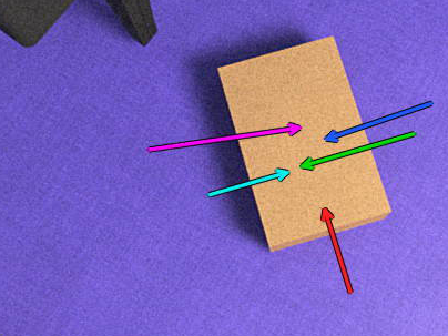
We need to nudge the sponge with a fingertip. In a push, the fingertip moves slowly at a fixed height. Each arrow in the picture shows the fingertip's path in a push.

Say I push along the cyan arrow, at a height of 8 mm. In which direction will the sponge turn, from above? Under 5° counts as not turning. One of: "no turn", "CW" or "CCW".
CCW
